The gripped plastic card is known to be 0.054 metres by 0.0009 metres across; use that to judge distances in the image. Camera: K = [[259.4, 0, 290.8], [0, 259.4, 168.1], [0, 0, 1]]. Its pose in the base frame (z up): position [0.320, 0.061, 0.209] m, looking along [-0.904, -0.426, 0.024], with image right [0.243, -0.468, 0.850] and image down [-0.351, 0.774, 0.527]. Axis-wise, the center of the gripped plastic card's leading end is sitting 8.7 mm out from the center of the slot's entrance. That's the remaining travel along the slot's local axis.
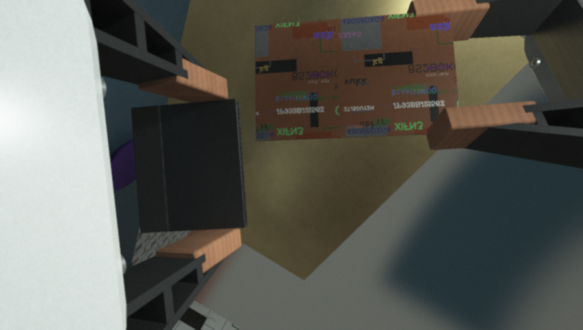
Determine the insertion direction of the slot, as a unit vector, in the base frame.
[-0.33, 0.49, -0.81]

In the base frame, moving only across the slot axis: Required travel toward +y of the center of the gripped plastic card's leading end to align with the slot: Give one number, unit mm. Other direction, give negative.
27

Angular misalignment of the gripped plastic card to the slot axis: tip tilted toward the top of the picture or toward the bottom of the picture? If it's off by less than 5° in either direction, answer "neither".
neither

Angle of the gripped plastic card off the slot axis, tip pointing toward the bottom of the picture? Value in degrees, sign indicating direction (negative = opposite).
-2

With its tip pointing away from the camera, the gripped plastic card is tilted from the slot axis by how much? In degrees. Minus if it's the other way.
1

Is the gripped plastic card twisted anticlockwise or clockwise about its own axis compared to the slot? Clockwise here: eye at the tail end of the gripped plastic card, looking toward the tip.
Clockwise

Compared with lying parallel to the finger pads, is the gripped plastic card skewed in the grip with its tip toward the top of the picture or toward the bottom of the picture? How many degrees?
Up, 2°

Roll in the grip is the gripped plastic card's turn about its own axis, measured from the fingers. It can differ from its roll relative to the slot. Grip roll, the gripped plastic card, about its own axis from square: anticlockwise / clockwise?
Anticlockwise

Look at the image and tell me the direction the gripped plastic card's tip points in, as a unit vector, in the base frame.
[-0.33, 0.45, -0.83]

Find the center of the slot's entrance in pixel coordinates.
[242, 163]

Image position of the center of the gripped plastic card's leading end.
[255, 82]

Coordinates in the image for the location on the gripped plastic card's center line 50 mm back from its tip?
[368, 75]

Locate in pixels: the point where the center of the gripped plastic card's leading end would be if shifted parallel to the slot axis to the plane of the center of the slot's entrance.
[236, 84]
